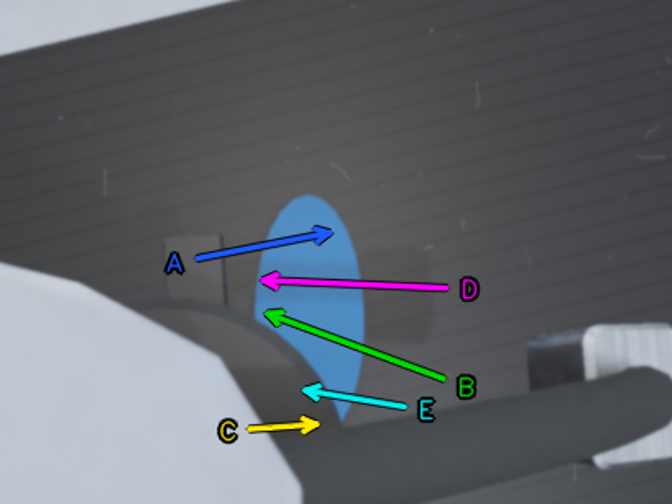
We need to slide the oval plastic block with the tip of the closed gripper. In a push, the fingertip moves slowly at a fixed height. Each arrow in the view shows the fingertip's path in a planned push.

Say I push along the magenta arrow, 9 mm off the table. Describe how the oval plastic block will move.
It slides, and turns counterclockwise by about 45° (seen from above).
